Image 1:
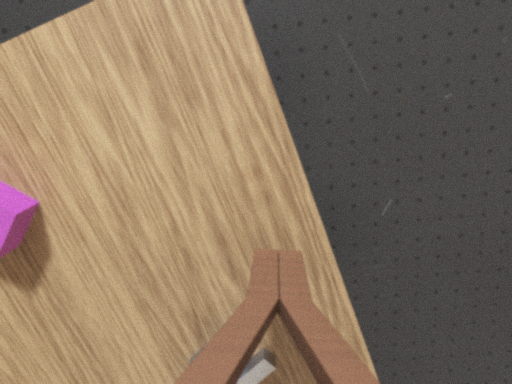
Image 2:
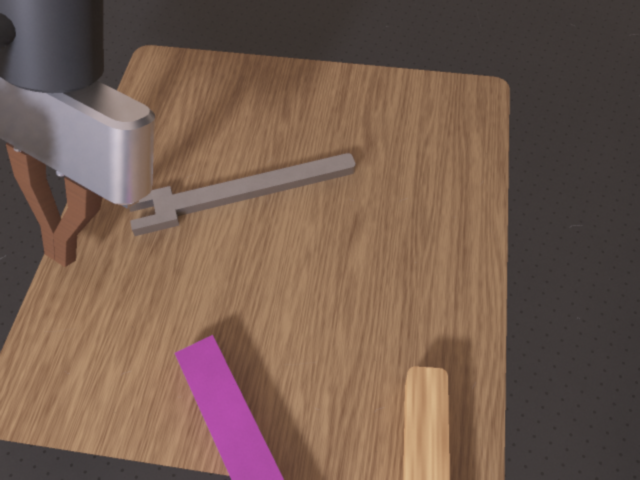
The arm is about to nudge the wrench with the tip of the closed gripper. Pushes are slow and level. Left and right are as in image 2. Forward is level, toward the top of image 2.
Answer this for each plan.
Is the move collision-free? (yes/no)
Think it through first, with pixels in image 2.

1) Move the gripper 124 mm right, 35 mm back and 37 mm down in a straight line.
Path of the gripper's tip: [60, 257] to [256, 330]
Height above the table: 18 mm to -20 mm
After 58 mm, a finger hits the table at [150, 285].
Answer: no
